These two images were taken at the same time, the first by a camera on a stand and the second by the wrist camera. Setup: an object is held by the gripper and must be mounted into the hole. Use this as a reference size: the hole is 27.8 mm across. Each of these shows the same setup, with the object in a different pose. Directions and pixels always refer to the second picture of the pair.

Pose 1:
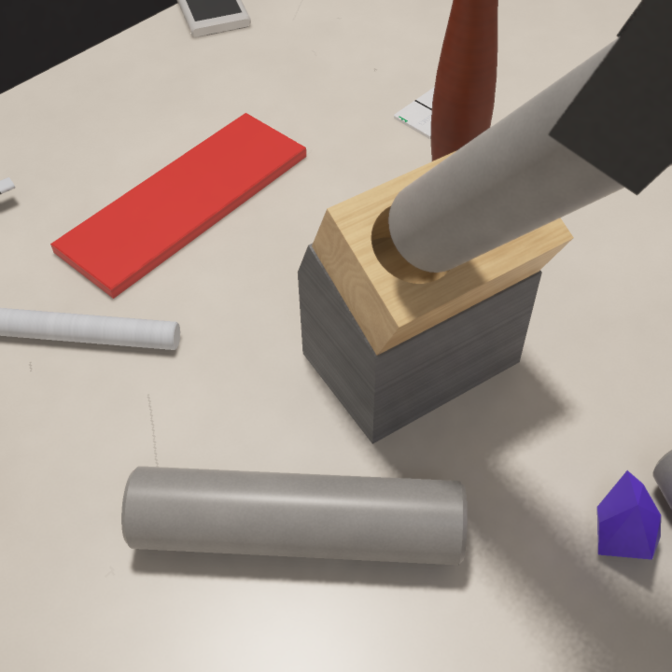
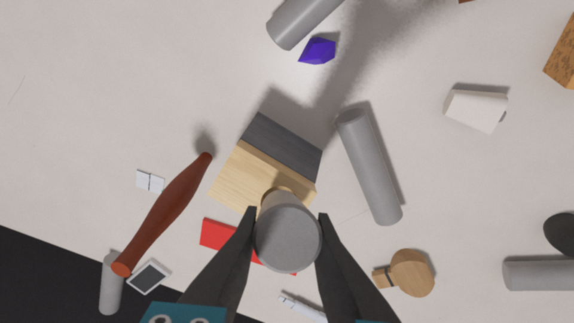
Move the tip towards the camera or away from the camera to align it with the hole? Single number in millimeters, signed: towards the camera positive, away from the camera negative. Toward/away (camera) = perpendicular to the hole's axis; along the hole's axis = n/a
-1.1
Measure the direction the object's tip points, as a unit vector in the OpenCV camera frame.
[-0.04, 0.03, 1.00]

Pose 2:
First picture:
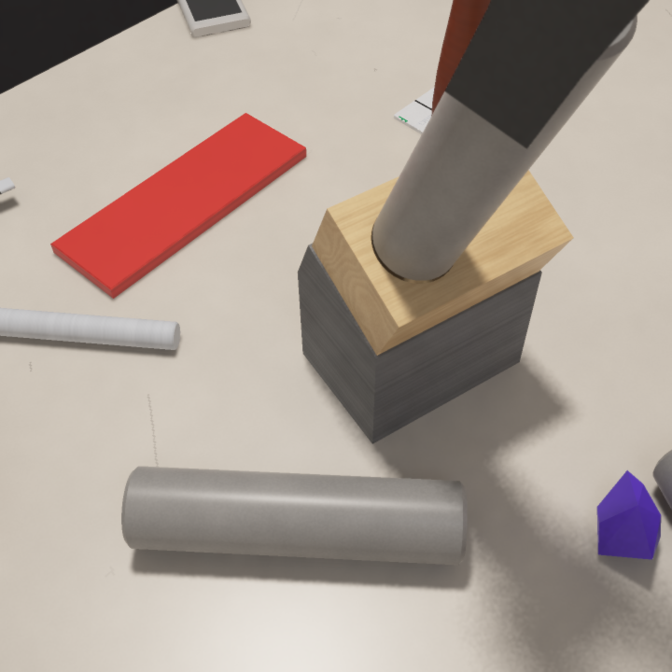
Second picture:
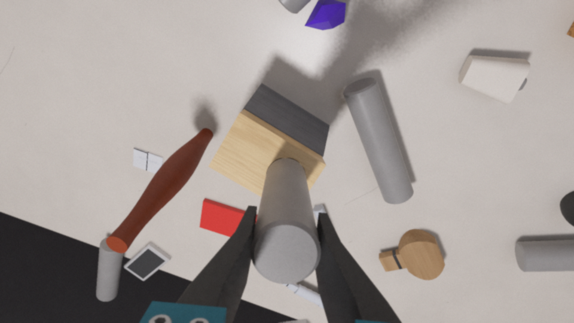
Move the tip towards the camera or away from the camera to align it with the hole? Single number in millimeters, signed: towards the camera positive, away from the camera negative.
0.1
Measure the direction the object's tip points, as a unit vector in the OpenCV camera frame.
[0.00, -0.23, 0.97]
